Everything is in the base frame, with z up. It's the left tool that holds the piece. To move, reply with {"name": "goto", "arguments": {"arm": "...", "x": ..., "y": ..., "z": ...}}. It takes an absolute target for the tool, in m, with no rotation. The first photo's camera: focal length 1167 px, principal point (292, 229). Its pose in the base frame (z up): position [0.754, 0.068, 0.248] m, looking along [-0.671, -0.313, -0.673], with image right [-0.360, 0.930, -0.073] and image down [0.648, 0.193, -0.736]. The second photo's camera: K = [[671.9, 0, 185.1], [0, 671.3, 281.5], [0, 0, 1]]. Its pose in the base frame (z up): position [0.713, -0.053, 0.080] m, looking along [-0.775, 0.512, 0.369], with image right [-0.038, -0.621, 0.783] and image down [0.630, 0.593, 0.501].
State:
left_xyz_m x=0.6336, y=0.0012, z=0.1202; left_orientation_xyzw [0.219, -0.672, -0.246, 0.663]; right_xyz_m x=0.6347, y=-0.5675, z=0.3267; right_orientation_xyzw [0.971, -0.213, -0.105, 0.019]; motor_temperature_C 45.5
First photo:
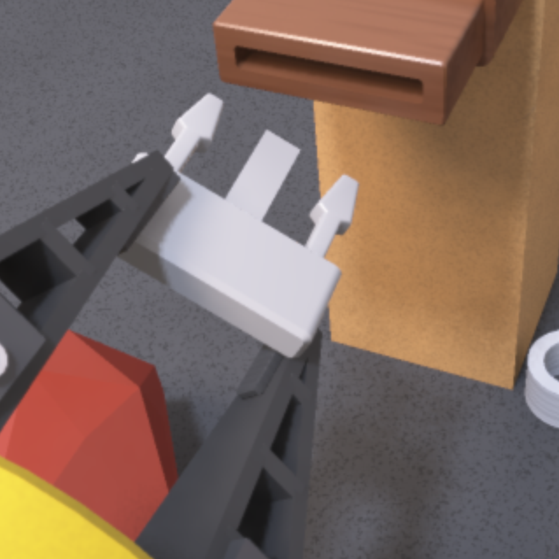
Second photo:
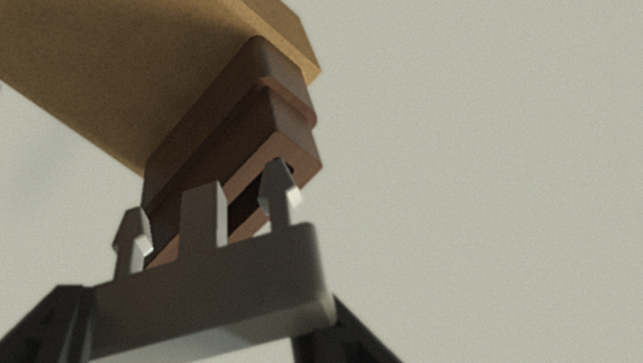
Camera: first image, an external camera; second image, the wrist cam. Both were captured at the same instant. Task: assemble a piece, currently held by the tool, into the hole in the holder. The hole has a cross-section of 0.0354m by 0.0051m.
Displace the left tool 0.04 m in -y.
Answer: {"name": "goto", "arguments": {"arm": "left", "x": 0.6336, "y": -0.0388, "z": 0.1202}}
